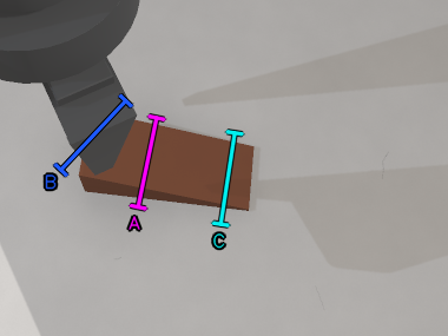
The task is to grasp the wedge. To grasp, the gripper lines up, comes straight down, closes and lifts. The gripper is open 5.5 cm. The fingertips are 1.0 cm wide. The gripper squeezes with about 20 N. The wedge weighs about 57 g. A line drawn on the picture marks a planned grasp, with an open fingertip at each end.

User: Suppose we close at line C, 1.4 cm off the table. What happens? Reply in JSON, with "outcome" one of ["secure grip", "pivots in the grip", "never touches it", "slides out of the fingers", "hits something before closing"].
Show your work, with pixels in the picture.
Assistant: Open fingertips: (220, 224) and (234, 132)
Way in: clear.
Between the pads: nothing. They close 0.5 cm short of it.
Answer: {"outcome": "never touches it"}
